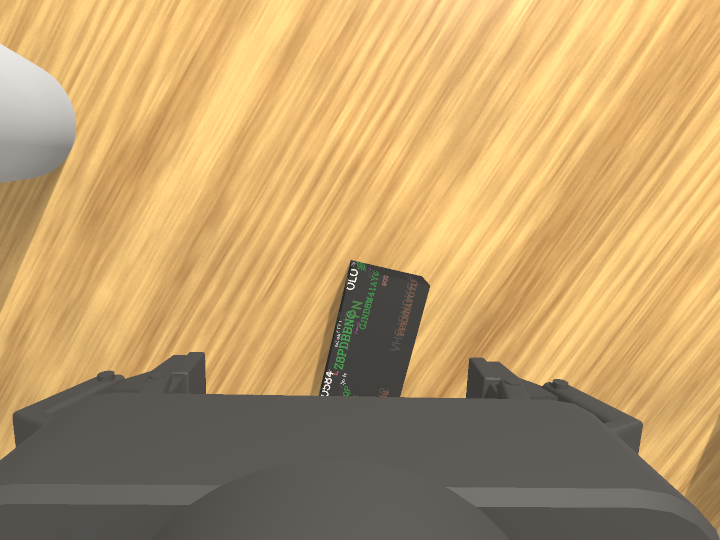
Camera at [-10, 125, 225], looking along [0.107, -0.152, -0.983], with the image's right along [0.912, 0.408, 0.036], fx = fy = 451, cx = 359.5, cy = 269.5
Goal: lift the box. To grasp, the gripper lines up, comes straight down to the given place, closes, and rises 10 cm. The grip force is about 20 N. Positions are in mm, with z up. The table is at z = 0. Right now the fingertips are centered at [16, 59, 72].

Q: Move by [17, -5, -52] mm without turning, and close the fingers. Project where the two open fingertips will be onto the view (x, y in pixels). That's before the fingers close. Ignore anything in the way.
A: [269, 357] and [464, 361]

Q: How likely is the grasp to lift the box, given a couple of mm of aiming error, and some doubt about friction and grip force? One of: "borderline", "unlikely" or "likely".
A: borderline

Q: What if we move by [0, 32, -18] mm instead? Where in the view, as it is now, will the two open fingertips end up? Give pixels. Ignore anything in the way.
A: [249, 290] and [490, 296]

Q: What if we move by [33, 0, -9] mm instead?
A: [294, 404] and [534, 408]

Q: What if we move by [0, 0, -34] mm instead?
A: [229, 348] and [444, 352]

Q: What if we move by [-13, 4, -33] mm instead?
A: [202, 330] and [422, 335]
